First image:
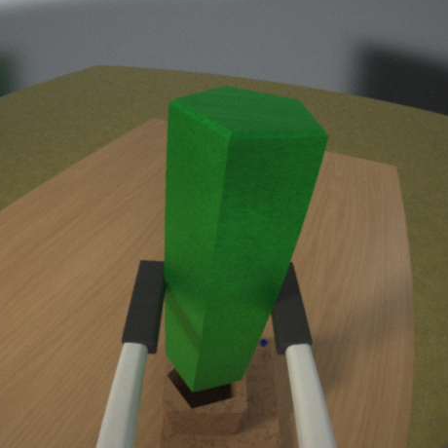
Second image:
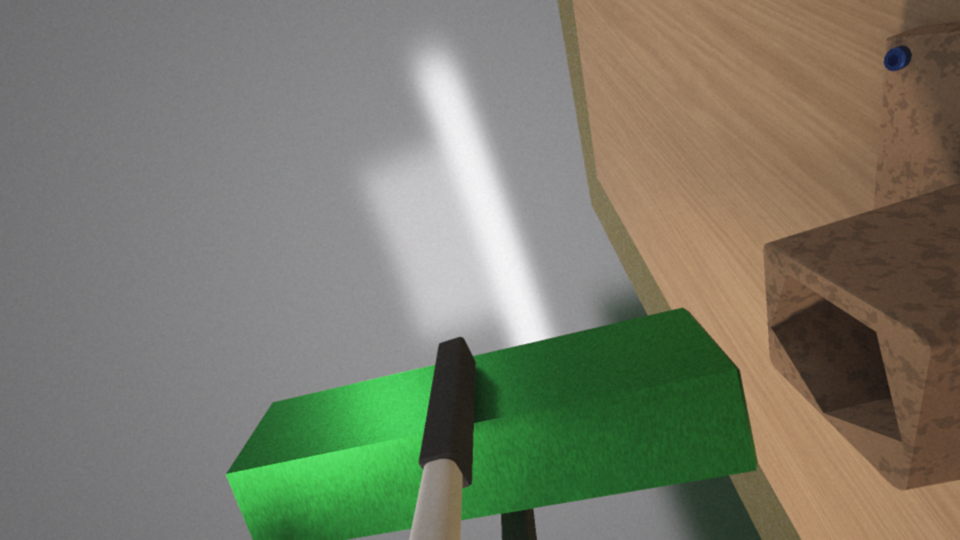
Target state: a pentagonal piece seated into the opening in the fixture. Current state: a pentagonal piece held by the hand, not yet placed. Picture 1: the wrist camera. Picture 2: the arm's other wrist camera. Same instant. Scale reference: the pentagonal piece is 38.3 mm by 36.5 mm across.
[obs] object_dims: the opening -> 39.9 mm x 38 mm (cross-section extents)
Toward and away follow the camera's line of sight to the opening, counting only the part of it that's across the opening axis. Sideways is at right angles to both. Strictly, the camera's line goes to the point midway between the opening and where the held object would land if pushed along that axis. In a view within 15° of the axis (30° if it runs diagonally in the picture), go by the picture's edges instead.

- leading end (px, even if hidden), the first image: [206, 358]
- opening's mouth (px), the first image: [204, 377]
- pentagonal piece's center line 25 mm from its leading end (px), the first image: [212, 334]
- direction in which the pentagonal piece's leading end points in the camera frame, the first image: [-0.09, 0.89, 0.45]
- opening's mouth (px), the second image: [824, 354]
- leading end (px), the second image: [713, 384]
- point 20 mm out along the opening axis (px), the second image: [738, 377]
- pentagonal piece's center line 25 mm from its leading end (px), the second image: [613, 404]
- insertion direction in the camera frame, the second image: [0.93, -0.32, -0.17]
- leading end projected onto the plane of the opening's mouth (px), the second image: [827, 354]
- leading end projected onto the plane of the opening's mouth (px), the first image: [206, 378]

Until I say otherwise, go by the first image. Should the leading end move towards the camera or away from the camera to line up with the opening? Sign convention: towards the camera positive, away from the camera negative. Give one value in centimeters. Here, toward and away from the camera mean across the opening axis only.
-0.10

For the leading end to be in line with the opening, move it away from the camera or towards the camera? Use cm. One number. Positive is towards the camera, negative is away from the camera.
-0.10

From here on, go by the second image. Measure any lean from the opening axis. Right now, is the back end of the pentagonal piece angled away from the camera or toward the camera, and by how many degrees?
Toward the camera, 3 degrees

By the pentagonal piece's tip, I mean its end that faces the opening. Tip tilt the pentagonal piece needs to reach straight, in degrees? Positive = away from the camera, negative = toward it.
-3°

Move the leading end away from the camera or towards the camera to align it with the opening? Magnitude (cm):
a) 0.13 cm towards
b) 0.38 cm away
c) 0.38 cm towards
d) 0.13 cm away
d

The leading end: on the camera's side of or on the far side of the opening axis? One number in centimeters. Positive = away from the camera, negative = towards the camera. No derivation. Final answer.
-0.13
